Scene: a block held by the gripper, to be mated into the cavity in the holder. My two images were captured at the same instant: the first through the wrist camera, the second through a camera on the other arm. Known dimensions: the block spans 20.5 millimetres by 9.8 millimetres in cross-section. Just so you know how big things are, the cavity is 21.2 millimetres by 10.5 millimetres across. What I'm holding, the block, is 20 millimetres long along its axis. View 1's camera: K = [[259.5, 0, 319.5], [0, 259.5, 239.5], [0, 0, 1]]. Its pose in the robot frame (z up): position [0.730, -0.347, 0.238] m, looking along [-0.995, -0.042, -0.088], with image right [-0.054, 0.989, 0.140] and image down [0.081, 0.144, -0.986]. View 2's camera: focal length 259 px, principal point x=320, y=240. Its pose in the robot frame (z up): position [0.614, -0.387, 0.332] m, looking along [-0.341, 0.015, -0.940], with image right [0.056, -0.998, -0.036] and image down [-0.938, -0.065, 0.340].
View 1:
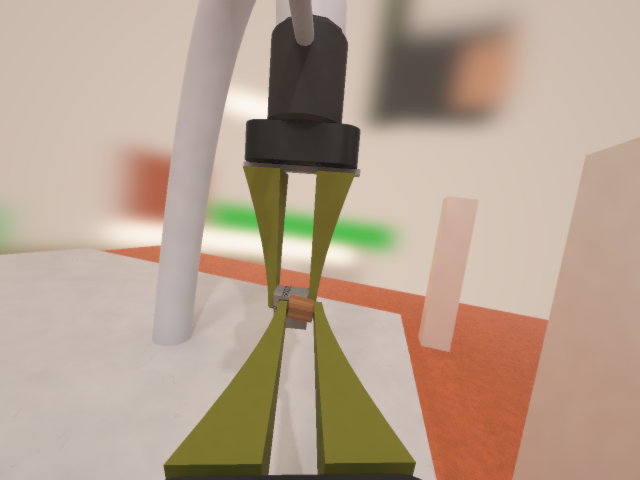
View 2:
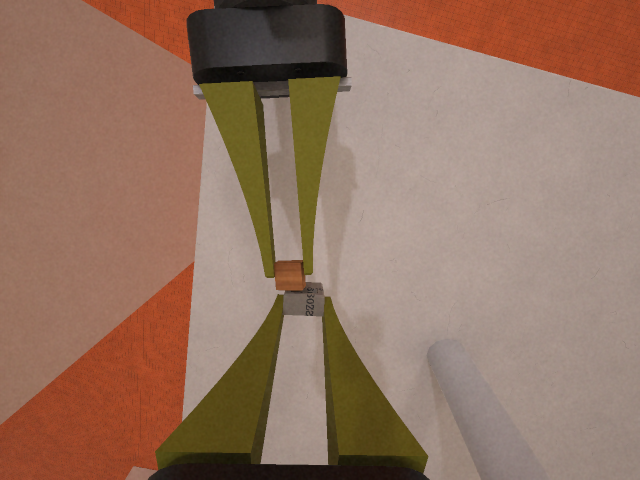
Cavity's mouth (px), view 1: x=290, y=305
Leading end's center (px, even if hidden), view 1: x=300, y=301
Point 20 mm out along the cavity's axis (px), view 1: x=285, y=318
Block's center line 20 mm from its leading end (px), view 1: x=300, y=314
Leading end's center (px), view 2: x=291, y=288
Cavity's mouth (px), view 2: x=303, y=290
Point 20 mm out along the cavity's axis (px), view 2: x=305, y=265
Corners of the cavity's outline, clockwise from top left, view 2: x=290, y=287, x=317, y=289, x=317, y=293, x=289, y=292
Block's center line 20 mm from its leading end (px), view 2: x=288, y=261
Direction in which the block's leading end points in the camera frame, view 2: [0.07, 0.99, 0.14]
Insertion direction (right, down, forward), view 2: [-0.06, 0.99, 0.12]
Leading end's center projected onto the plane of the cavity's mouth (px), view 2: x=291, y=292
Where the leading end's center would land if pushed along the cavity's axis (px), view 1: x=301, y=299
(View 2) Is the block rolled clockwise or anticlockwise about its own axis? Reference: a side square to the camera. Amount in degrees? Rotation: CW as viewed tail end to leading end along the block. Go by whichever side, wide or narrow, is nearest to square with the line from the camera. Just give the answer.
Clockwise, 19.1°
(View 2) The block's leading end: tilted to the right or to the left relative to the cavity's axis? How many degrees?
Right, 7.5°
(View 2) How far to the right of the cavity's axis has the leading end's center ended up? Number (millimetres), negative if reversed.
-10
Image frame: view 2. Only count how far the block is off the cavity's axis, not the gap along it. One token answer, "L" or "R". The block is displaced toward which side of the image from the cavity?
L
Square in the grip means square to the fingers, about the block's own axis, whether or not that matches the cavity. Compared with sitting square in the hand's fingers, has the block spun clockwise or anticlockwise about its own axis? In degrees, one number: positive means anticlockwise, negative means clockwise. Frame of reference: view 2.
-13.6
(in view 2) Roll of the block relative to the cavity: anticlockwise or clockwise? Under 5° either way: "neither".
Clockwise
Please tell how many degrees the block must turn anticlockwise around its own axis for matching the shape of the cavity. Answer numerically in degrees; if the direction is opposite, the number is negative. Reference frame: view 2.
13.6
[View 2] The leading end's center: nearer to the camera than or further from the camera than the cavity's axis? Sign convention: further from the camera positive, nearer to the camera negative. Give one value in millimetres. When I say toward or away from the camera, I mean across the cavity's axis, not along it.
-7
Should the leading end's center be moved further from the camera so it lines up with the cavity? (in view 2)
Yes
